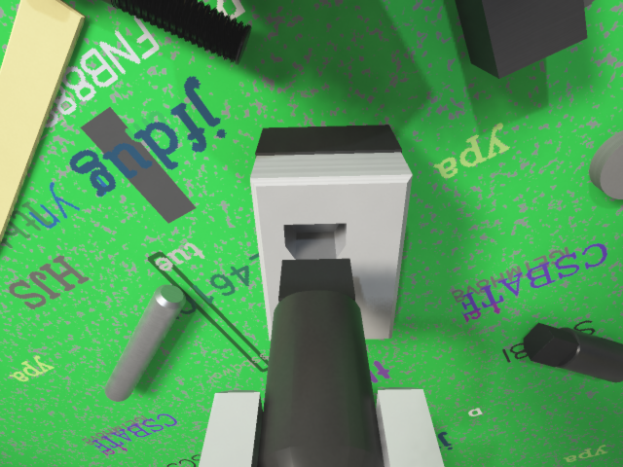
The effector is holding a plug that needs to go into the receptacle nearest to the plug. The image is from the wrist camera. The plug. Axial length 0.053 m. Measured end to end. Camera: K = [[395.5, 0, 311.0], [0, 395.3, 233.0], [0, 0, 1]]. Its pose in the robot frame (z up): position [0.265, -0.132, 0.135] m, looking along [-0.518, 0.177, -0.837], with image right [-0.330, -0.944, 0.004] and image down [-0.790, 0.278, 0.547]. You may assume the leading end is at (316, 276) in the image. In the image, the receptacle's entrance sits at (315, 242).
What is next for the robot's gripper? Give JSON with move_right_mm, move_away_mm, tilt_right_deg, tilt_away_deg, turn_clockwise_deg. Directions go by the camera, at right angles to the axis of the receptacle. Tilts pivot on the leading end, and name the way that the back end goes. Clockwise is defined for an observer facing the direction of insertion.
{"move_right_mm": -0.1, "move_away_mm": -0.3, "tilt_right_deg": 0, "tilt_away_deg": 0, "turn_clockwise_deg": 0}
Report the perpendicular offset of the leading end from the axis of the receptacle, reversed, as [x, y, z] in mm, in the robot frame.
[0.3, 0.0, 0.0]
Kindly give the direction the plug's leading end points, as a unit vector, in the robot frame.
[0.00, 0.00, -1.00]
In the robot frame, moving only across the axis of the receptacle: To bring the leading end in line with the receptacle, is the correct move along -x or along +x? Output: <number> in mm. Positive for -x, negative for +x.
-0.3
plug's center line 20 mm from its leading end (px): (317, 336)
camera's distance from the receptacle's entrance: 11.2 cm
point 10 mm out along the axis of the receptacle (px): (315, 263)
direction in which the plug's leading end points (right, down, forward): [0.00, -0.55, 0.84]
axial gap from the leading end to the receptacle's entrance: 15.0 mm
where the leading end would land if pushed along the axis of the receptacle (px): (315, 242)
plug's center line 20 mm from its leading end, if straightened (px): (317, 336)
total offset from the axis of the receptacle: 0.3 mm
